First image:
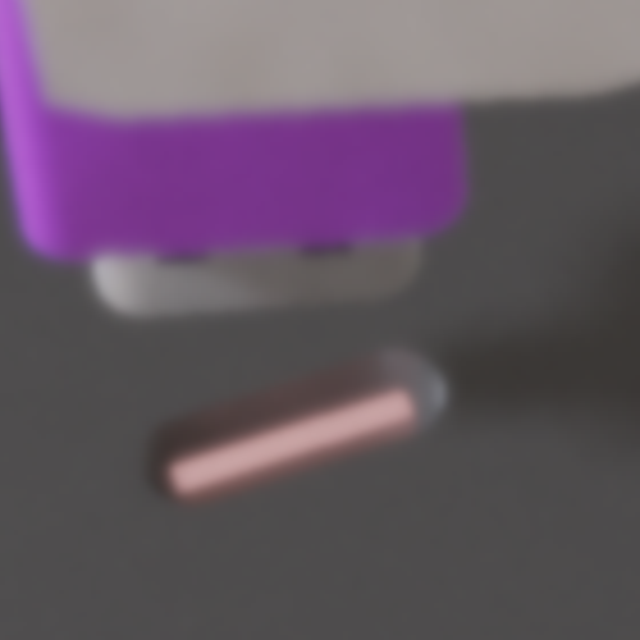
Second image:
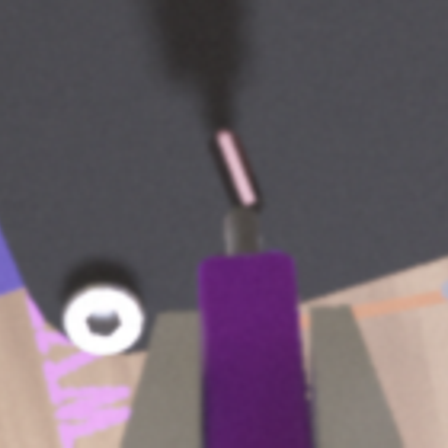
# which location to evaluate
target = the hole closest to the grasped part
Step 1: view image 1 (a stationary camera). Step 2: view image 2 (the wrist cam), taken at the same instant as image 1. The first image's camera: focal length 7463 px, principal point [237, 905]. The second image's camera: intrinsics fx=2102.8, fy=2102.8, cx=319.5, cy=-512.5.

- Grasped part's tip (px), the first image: [258, 269]
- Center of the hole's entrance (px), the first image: [292, 426]
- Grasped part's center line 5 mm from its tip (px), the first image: [246, 173]
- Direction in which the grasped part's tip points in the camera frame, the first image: [0.06, 0.40, 0.91]
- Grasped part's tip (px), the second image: [242, 250]
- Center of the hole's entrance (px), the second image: [236, 174]
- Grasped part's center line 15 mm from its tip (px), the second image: [253, 388]
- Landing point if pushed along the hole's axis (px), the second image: [240, 182]
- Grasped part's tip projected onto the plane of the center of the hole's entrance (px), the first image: [266, 437]
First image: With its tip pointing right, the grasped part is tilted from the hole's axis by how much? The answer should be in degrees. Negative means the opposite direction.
2
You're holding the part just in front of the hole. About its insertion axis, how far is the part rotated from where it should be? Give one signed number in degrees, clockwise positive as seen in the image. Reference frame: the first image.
+17°
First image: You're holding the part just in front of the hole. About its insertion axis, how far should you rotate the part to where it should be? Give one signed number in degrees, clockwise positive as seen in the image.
-17°
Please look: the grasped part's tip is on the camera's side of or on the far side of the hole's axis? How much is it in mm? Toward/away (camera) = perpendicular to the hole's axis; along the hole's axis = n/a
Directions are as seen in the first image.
Camera's side, 0.3 mm
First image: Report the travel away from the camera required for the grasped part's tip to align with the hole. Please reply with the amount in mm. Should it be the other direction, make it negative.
0.3
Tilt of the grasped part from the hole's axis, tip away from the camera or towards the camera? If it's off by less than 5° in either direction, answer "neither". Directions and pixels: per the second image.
neither
